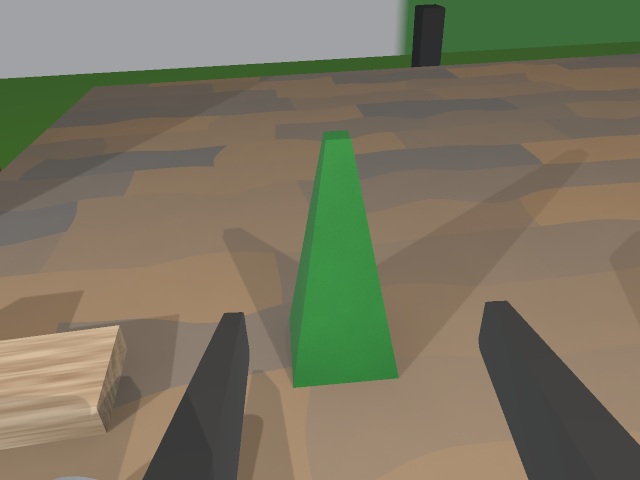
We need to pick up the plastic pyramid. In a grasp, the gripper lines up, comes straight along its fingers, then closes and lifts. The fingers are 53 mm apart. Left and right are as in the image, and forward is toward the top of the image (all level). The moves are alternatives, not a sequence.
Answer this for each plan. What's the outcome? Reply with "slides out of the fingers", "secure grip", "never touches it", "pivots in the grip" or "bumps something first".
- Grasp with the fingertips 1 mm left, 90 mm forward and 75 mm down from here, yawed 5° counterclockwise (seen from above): never touches it
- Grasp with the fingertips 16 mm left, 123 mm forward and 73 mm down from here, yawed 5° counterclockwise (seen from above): bumps something first
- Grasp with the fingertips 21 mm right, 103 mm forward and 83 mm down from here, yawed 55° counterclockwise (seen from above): slides out of the fingers
